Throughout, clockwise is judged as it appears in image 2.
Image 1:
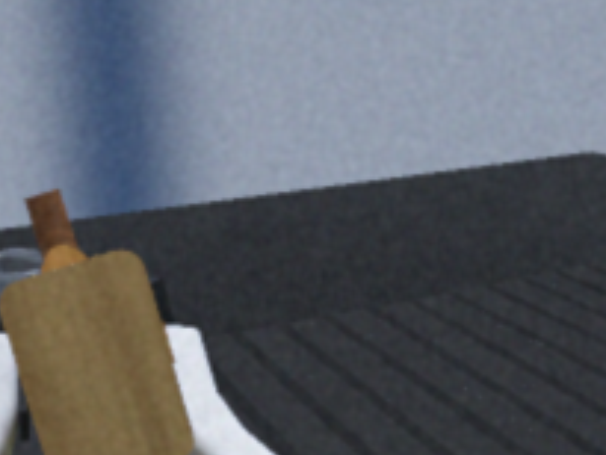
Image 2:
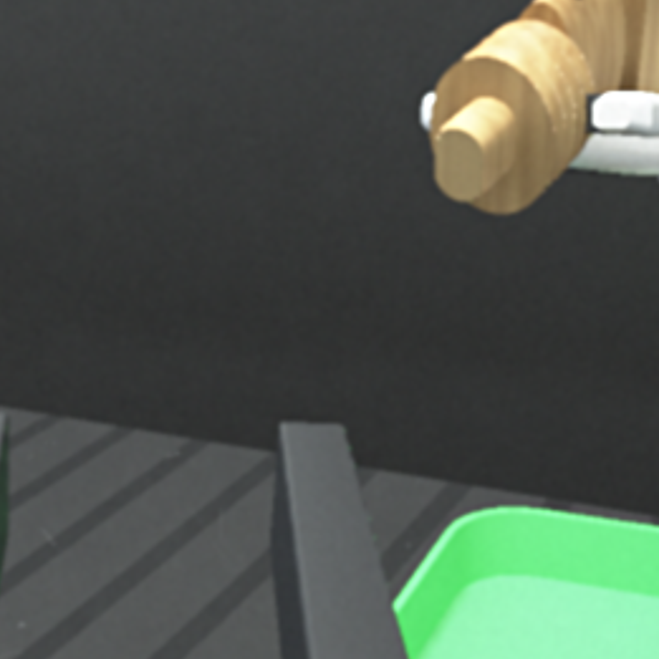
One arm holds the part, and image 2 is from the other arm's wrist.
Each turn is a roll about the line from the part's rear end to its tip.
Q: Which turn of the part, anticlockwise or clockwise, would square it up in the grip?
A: anticlockwise

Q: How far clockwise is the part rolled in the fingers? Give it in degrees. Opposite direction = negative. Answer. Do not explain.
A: 15
